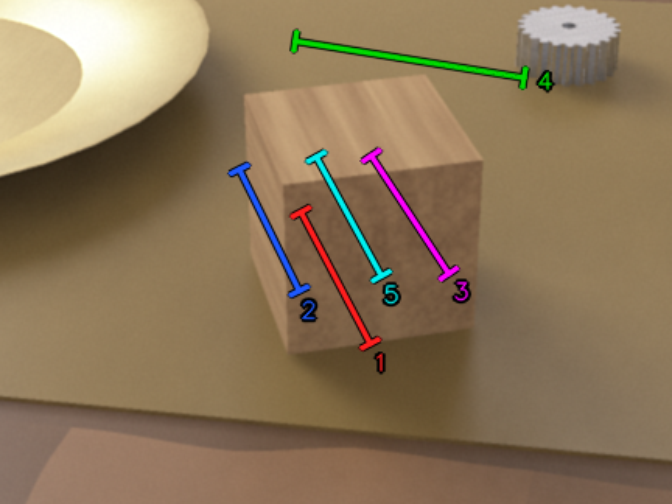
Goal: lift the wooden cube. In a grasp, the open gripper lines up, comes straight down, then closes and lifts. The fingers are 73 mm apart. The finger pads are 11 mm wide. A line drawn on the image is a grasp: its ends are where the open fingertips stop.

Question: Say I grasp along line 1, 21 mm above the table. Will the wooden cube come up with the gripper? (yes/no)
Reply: no
